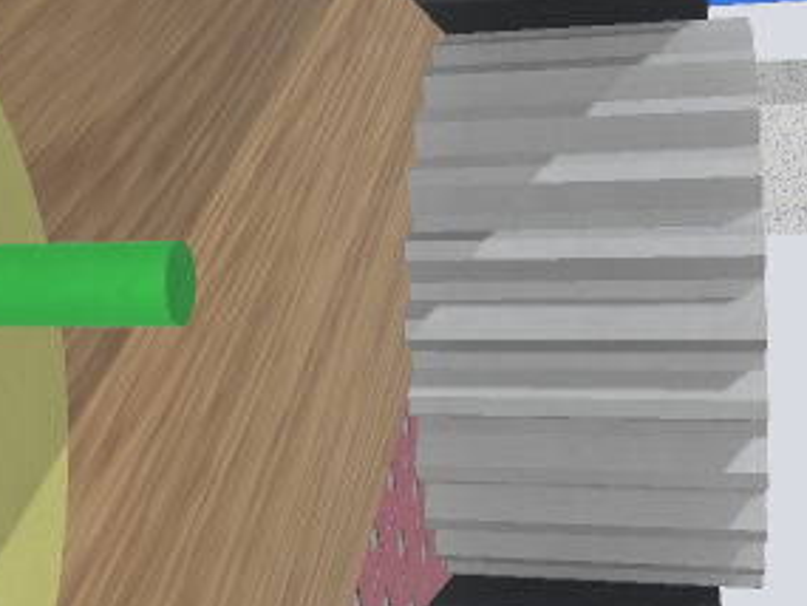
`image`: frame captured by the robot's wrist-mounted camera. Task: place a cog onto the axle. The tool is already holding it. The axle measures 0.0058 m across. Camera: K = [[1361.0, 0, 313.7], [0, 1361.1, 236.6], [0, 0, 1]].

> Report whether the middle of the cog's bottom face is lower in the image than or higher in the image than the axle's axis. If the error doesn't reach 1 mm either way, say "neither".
Lower

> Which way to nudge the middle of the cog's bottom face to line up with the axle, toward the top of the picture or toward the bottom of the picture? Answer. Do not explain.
Up

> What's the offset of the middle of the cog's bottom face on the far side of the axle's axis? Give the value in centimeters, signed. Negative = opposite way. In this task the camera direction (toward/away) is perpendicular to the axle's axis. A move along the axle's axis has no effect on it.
0.05

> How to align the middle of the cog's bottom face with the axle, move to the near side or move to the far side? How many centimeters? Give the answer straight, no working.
Near side, 0.05 cm
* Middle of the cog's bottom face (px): (458, 301)
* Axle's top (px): (181, 283)
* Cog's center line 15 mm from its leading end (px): (703, 300)
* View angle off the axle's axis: 69°
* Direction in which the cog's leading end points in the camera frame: [-0.96, 0.02, 0.27]
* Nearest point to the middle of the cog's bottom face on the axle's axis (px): (457, 280)
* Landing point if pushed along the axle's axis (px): (183, 303)
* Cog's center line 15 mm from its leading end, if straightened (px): (703, 300)
